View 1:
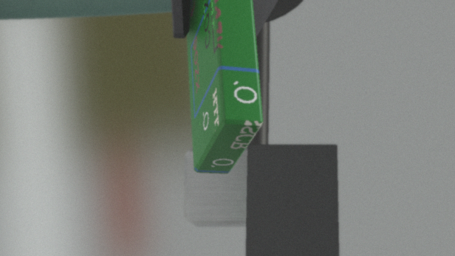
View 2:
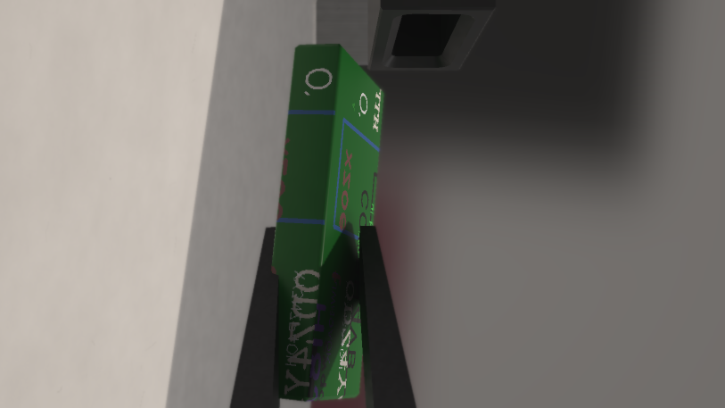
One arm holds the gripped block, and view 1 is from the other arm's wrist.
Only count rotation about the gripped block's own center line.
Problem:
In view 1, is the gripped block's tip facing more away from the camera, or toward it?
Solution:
Toward
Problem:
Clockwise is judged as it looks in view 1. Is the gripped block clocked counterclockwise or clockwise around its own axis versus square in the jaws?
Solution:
Clockwise
